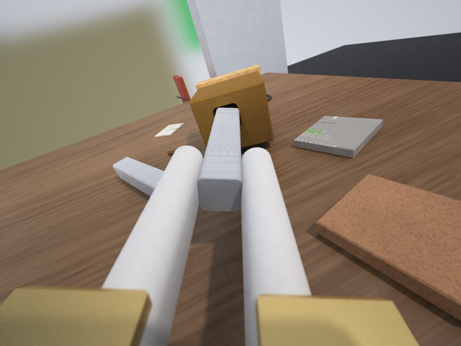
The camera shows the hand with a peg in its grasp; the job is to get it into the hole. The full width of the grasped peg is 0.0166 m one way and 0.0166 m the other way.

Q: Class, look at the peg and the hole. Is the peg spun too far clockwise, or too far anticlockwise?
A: clockwise
